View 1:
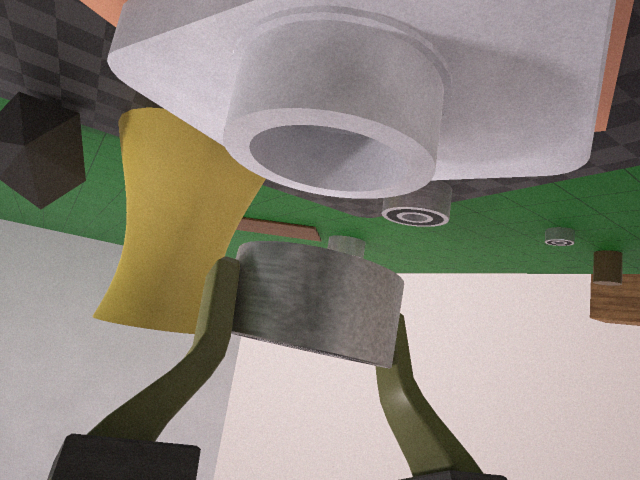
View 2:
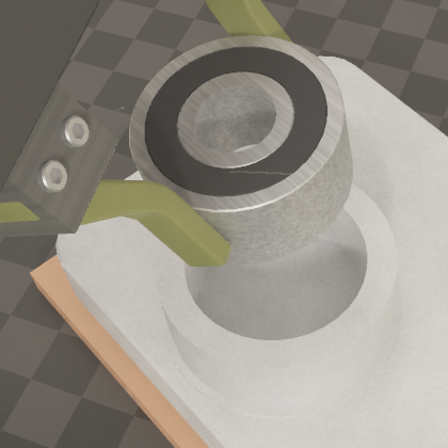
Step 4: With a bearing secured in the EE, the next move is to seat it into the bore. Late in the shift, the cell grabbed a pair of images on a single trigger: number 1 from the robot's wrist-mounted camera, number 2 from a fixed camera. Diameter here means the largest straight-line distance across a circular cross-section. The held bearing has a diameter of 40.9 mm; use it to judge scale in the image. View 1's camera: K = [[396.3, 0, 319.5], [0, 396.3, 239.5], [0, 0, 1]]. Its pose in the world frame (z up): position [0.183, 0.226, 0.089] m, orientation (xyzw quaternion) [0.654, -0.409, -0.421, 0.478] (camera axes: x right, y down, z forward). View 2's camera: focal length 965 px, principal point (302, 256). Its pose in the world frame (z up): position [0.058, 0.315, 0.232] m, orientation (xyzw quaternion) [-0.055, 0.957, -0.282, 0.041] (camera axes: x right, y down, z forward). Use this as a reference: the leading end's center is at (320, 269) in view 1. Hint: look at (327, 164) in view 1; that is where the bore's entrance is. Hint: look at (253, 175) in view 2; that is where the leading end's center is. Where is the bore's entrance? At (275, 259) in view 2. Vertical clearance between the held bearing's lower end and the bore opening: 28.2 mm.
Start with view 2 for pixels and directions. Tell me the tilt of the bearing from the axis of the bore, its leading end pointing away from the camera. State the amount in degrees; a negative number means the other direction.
3
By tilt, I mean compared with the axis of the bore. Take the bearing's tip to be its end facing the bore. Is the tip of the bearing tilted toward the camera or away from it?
away
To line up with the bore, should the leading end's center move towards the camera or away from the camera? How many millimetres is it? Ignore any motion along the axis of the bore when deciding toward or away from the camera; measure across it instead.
Towards, 2.4 mm
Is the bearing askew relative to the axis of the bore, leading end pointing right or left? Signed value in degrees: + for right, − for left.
5
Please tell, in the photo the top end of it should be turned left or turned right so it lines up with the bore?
right
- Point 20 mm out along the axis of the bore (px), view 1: (315, 237)
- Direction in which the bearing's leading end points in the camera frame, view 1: [0.21, -0.94, 0.28]
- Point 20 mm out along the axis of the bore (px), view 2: (268, 207)
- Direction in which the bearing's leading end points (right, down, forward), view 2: [0.13, 0.48, 0.87]
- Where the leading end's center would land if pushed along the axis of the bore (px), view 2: (264, 251)
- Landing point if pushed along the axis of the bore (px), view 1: (337, 162)
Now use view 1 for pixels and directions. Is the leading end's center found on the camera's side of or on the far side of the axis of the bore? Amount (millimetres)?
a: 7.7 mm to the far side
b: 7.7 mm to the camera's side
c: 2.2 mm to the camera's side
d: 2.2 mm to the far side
c
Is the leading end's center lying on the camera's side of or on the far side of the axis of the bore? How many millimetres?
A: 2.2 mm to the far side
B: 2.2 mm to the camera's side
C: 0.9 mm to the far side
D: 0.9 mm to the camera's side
B
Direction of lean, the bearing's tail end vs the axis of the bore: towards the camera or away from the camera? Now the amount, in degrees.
Towards, 5 degrees
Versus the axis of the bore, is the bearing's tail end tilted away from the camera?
No
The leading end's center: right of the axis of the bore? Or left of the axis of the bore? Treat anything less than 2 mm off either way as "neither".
Right
